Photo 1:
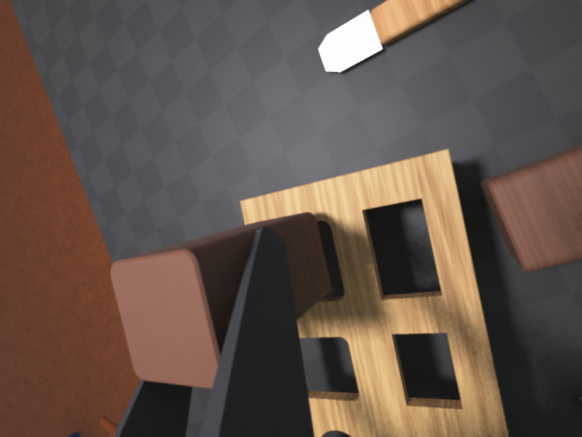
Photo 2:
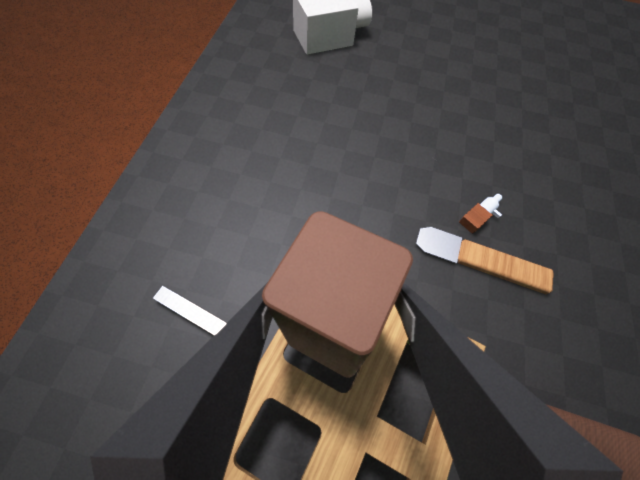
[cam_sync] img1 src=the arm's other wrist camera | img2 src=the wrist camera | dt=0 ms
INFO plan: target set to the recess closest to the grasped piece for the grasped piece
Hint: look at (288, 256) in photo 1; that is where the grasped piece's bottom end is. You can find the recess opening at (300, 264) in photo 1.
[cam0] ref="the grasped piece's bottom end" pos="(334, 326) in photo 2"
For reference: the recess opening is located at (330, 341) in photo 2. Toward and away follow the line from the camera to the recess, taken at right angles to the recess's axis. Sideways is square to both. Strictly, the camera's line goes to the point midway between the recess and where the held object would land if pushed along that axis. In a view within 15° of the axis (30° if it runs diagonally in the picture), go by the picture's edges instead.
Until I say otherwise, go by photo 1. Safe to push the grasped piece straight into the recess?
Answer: No. Swing the grasped piece's back end 4° toward the camera, pivoting on its tip. Shift the grasped piece 7.1 mm down in the image. Then push it straight in.
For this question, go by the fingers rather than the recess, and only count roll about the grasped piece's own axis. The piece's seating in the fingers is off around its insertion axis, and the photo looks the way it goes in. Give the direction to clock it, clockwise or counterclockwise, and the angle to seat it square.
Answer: counterclockwise, 27°
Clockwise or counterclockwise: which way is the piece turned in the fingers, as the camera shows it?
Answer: clockwise
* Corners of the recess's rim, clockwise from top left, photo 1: (259, 232), (329, 218), (346, 300), (275, 305)
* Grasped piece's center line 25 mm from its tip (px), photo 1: (262, 269)
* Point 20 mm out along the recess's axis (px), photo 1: (284, 274)
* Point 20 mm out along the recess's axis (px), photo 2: (333, 335)
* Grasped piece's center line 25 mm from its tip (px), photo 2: (335, 316)
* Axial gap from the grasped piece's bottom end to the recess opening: 8.7 mm
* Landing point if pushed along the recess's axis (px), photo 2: (333, 329)
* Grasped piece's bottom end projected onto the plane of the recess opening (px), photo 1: (295, 253)
